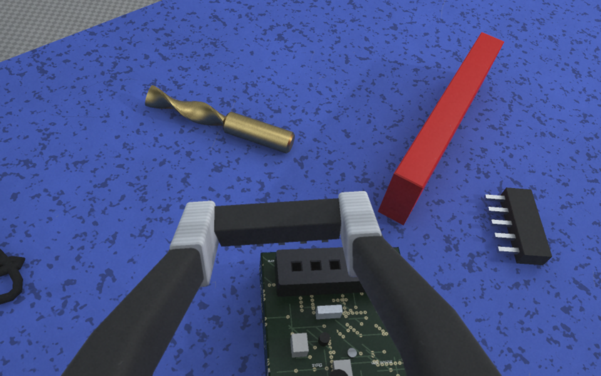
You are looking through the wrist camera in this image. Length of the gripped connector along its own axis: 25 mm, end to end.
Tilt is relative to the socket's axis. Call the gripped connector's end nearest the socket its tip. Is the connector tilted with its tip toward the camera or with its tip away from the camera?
It's tilted 11° with its tip away from the camera.
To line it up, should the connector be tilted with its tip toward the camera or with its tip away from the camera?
Tilt it 11° with its tip toward the camera.
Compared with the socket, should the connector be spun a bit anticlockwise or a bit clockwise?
anticlockwise
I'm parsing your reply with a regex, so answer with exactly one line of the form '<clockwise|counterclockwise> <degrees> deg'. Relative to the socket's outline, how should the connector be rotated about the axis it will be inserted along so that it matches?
counterclockwise 2 deg
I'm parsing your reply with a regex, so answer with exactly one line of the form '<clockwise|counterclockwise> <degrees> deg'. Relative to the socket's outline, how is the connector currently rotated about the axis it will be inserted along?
clockwise 2 deg
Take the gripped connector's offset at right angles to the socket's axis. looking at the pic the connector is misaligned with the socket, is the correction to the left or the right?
to the right
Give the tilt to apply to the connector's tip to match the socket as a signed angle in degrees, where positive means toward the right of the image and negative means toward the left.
-5°
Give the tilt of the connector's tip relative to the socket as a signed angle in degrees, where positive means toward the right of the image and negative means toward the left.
+5°
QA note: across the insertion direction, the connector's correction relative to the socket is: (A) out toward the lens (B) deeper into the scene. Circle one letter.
B
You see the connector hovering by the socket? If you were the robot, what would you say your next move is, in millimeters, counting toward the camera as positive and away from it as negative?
-9 mm
